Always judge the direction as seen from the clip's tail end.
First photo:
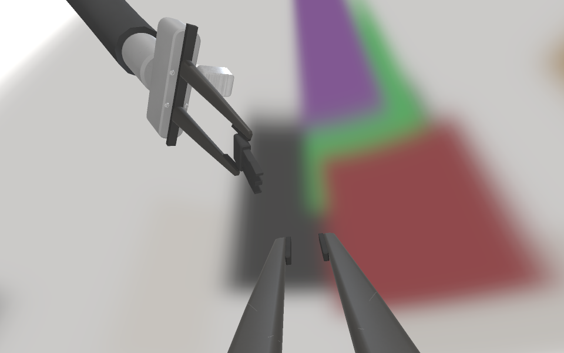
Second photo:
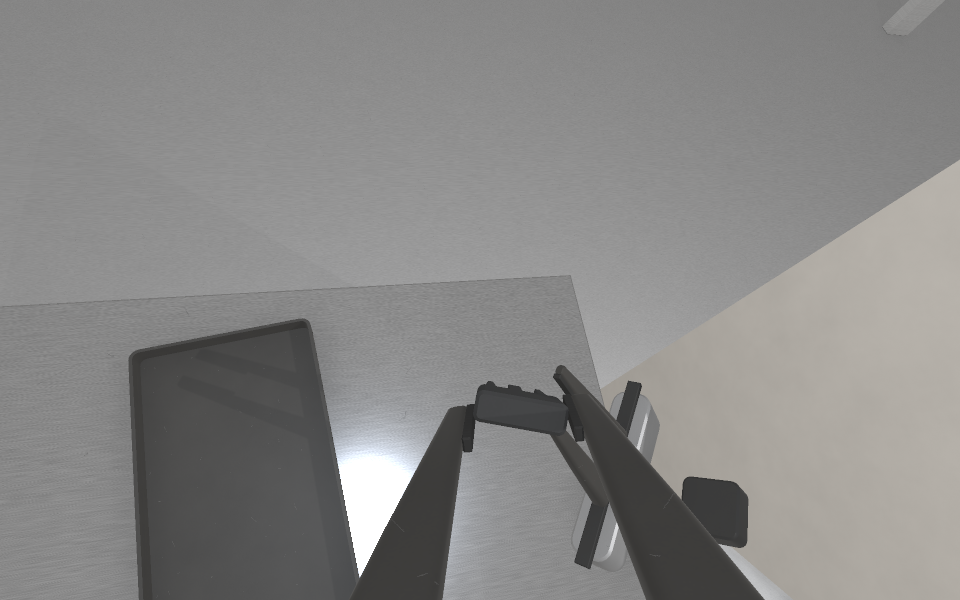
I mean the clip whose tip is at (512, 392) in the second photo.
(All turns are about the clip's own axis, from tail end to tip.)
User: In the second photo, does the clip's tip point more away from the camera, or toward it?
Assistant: away
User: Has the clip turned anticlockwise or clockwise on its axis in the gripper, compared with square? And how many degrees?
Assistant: clockwise, 16°
